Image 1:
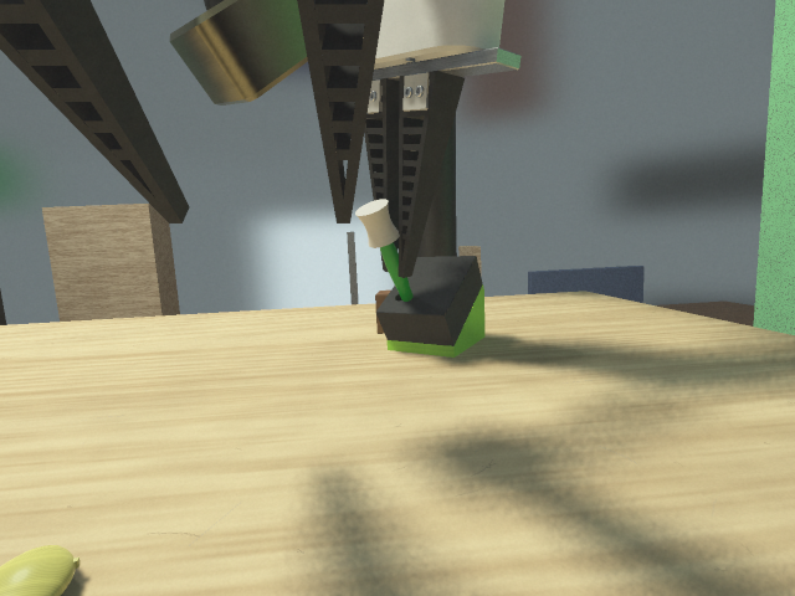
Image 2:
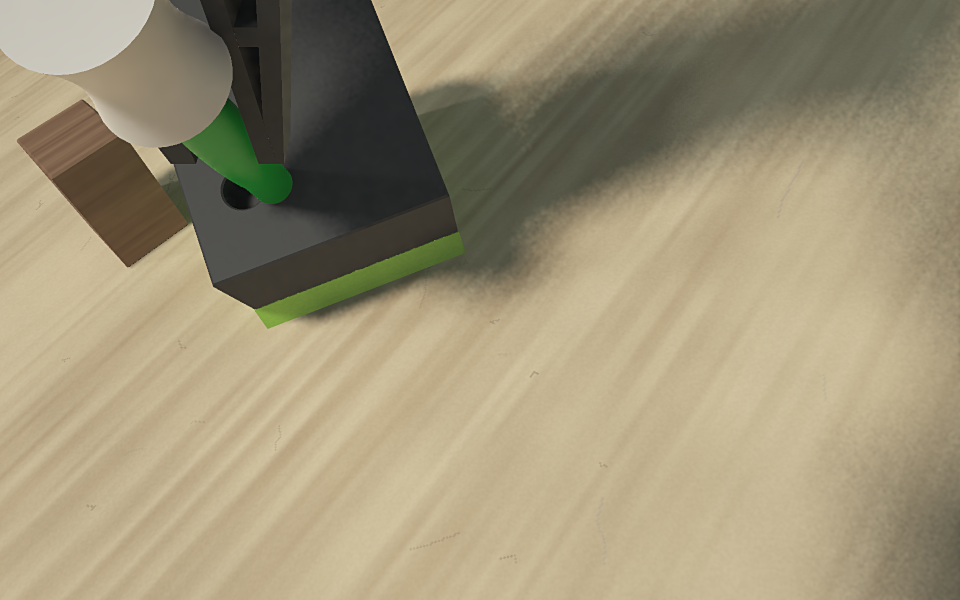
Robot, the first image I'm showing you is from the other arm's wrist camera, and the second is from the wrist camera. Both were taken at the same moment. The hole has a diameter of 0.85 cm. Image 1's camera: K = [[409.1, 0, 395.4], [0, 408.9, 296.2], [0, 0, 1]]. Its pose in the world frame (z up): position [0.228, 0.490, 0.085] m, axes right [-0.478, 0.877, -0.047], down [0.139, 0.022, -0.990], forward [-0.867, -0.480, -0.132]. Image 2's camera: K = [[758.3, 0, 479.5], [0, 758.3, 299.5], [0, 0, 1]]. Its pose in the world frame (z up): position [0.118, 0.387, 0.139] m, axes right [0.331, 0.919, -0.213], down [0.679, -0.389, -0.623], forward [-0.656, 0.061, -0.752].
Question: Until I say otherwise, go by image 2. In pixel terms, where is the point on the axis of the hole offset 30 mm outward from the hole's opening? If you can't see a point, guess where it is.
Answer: [179, 126]
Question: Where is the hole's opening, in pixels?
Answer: [243, 188]
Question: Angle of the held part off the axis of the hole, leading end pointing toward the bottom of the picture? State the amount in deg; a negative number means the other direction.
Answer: 0
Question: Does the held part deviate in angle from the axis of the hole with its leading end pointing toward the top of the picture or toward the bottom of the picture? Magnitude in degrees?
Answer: 0°
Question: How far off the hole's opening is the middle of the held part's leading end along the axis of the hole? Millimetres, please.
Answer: 0 mm
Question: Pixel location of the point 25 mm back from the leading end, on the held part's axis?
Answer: [222, 136]
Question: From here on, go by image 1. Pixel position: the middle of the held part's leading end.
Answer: [407, 298]
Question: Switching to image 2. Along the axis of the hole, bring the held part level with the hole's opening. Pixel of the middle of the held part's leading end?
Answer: [274, 186]
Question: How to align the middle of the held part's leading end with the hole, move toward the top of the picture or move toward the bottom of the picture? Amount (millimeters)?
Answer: 0 mm
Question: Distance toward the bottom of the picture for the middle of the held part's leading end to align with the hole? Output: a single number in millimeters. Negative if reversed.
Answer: 0
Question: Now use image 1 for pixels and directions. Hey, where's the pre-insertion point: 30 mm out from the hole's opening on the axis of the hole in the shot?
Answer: [387, 259]
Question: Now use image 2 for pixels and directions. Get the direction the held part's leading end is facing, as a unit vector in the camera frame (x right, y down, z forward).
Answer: [0.08, 0.18, 0.98]
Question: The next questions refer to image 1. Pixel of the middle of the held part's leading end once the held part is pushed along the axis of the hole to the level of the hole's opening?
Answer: [407, 298]
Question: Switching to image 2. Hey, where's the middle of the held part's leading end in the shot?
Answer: [274, 185]
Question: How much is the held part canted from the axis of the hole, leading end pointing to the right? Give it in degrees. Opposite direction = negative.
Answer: 3
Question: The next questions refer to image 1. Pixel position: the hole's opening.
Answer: [401, 296]
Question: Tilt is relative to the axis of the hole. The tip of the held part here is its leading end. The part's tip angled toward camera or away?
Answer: toward
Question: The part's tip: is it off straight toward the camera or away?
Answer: Toward, by 2°.
